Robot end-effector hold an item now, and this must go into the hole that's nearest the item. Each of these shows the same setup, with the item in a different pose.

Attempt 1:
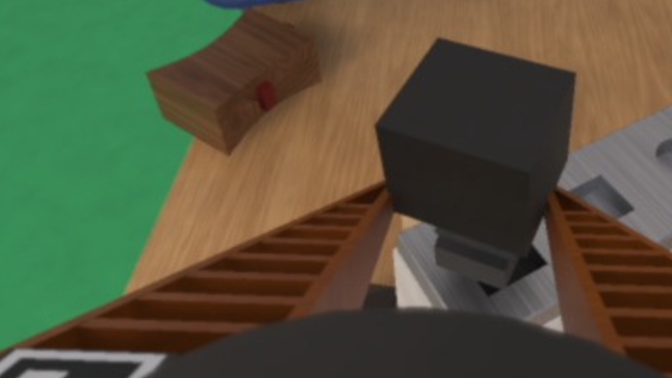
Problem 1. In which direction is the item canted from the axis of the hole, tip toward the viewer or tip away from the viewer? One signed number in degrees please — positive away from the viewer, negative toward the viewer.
2

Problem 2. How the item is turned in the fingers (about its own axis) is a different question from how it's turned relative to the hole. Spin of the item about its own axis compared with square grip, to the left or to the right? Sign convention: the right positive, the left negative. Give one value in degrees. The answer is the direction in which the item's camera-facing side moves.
-21

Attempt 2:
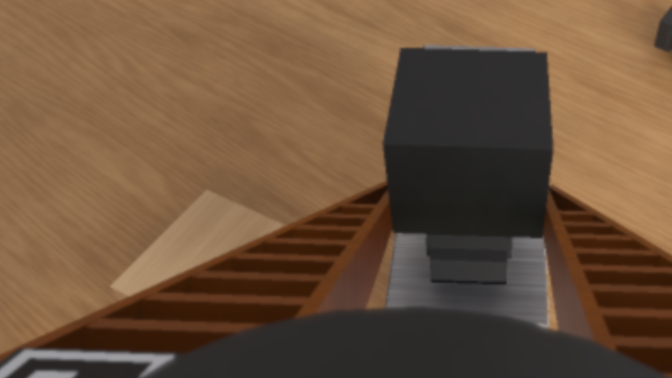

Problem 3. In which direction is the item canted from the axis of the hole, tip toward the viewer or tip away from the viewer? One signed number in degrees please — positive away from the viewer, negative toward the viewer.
0

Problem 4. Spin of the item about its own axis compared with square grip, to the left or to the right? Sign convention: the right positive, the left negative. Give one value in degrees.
0

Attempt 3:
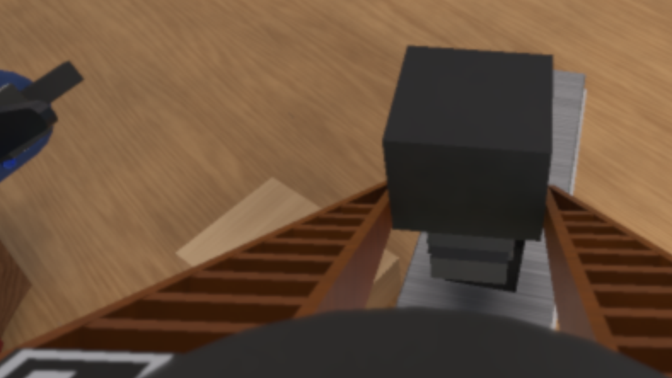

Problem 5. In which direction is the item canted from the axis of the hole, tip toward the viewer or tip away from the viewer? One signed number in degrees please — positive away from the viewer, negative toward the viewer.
2

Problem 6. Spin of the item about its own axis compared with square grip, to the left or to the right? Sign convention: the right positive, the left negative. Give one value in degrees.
-3

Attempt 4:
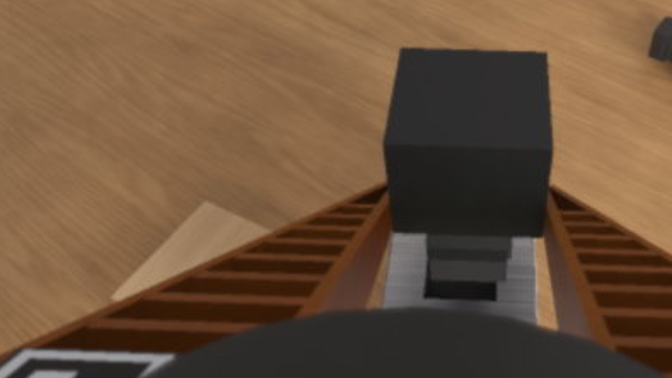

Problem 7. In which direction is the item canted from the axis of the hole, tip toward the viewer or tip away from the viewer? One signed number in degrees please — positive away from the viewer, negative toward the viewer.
0

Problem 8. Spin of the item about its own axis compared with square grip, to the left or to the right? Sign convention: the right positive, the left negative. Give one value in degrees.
0
